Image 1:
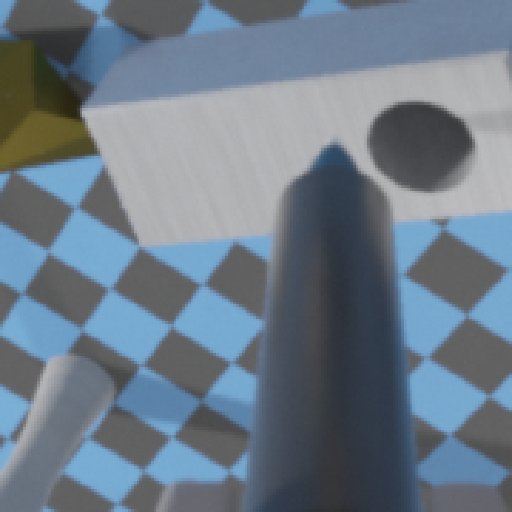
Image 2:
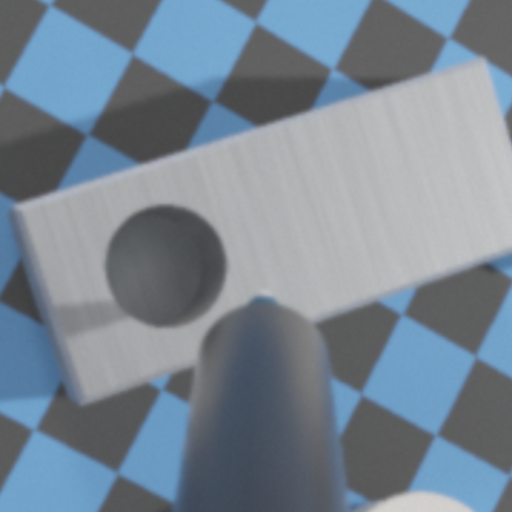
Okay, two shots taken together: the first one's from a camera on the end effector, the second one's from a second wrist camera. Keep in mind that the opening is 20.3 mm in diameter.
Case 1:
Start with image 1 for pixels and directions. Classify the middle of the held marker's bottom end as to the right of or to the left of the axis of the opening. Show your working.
Leading end at (334,140), opening at (421,147)
Gap along the axis ≈ 8.5 mm
Pushed straight in, it lands at (344,113)
Its miss has a component of 83.6 px to the left
Scale that way ≈ 5.52 px/mm
Offset = 83.6 / 5.52 = 15.1 mm
Answer: Left
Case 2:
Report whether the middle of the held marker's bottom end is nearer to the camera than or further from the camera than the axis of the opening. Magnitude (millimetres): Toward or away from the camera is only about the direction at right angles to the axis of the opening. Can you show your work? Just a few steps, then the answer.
Leading end at (334,140), opening at (421,147)
Gap along the axis ≈ 8.5 mm
Pushed straight in, it lands at (344,113)
Its miss has a component of 6.3 px nearer to the camera
Scale that way ≈ 4.42 px/mm
Offset = 6.3 / 4.42 = 1.4 mm
Answer: 1.4 mm nearer
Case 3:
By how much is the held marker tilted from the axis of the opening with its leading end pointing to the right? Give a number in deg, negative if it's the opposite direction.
-8
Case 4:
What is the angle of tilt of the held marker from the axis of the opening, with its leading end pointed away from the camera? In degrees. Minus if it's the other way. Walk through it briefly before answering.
Leading end at (334,140)
50 mm back along its center line: (333,263)
If it were straight, that would be at (255,336)
The difference has a component of 80.3 px nearer to the camera
At about 5.07 px/mm, that's 80.3 / 5.07 = 15.8 mm
Its tail end leans asin(15.8 / 50) = 18° that way, so its leading end points further from the camera
Answer: 18
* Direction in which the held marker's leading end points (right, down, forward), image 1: [0.01, -0.25, 0.97]
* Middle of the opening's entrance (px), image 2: (166,266)
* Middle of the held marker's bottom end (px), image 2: (263,295)
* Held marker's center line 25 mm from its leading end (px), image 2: (263,343)
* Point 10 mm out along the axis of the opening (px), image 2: (176,264)
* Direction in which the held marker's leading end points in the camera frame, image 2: [0.00, -0.26, 0.96]
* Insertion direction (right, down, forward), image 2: [-0.22, 0.01, 0.97]
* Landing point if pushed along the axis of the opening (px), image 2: (252,296)
